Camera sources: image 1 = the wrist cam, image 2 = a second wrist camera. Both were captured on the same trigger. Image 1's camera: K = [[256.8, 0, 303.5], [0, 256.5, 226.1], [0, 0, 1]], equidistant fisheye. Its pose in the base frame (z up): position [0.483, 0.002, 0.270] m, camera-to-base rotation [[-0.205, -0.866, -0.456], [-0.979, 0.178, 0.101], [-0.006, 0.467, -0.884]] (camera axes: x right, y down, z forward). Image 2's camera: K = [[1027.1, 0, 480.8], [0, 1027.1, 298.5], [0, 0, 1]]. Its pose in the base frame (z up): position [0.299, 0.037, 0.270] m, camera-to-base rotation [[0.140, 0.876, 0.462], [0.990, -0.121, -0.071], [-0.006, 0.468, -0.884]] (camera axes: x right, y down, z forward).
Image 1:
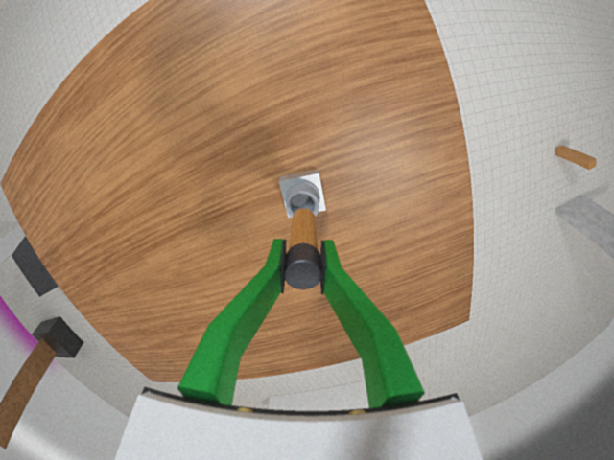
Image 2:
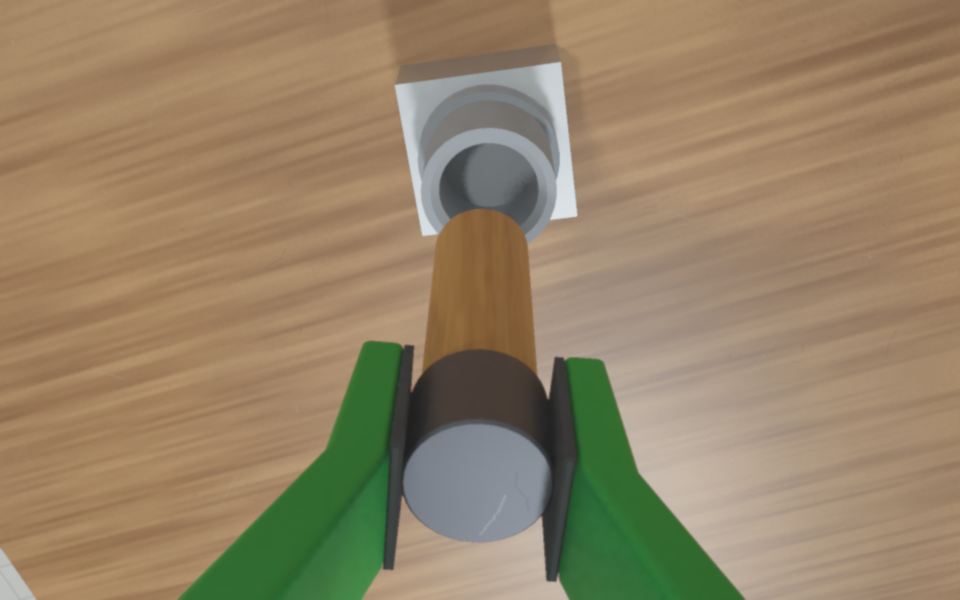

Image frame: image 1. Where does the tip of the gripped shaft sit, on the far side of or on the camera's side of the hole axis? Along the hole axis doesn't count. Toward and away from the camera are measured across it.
Camera's side
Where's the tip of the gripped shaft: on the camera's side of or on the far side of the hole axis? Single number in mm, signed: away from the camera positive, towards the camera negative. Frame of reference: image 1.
-1.4
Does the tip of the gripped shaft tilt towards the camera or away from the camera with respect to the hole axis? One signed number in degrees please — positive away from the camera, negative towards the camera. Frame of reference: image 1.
0
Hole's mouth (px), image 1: [302, 206]
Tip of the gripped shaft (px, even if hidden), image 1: [303, 217]
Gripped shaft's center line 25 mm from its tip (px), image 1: [303, 232]
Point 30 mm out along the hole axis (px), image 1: [302, 220]
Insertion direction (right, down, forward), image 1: [0.01, -0.47, 0.88]
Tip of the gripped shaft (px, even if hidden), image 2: [481, 247]
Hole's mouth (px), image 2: [488, 193]
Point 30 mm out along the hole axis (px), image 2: [488, 248]
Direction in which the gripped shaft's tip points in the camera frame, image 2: [0.01, -0.47, 0.88]
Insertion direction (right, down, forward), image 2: [0.01, -0.47, 0.88]
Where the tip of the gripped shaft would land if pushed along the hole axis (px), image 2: [482, 198]
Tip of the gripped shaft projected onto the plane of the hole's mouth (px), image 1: [304, 205]
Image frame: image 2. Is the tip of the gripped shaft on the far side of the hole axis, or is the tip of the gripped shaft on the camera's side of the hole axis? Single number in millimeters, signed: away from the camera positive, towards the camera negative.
1.3
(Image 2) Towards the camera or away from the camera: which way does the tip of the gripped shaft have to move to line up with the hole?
Towards
